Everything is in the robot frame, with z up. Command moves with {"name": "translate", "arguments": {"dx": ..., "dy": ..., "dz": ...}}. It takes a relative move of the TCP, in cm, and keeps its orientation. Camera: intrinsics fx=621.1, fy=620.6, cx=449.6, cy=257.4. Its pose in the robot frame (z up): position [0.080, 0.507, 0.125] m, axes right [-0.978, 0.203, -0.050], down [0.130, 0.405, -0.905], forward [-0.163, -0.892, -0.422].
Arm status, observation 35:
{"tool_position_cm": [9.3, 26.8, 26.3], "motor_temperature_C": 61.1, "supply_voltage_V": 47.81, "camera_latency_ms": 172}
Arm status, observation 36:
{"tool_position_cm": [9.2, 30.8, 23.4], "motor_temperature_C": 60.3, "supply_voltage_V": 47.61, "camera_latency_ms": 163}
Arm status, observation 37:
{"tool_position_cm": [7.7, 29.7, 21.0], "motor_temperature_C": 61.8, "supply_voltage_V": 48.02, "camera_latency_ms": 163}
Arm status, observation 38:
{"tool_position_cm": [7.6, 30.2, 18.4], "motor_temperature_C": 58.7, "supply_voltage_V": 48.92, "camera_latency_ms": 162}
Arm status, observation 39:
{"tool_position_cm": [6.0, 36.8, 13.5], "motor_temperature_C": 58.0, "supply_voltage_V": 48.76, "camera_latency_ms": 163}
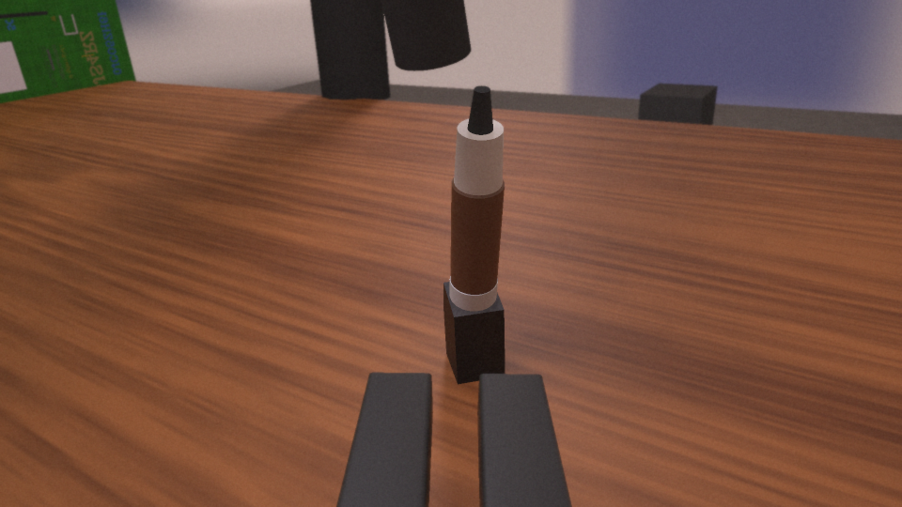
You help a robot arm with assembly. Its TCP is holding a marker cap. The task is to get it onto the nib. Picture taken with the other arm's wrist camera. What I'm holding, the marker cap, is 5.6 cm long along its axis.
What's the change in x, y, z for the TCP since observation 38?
[-1.6, 6.6, -4.9]
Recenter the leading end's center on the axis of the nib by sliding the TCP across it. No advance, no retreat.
{"name": "translate", "arguments": {"dx": -1.4, "dy": -0.6, "dz": 0.2}}
